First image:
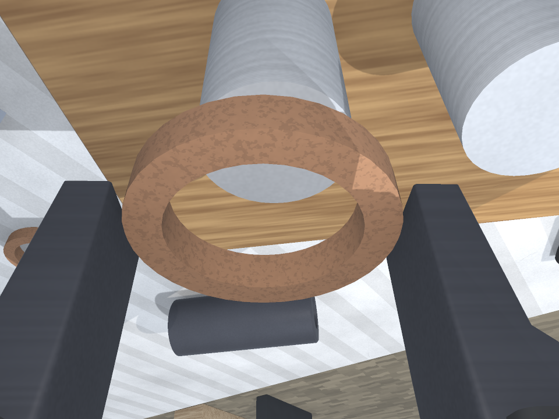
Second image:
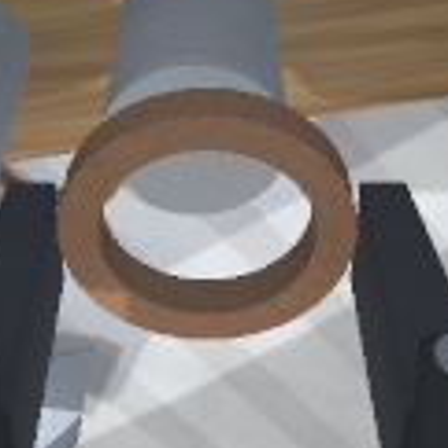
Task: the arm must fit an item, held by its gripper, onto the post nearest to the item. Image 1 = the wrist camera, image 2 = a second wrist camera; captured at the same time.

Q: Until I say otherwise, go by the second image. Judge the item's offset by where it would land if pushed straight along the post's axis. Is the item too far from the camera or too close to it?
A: Too far from the camera, by 0.7 mm.
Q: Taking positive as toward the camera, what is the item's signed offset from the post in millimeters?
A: -0.7 mm
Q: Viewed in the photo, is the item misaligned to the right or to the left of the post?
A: Right
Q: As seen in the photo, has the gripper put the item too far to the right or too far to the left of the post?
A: It has put it too far to the right.
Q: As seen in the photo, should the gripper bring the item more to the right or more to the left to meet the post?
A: It should bring it more to the left.
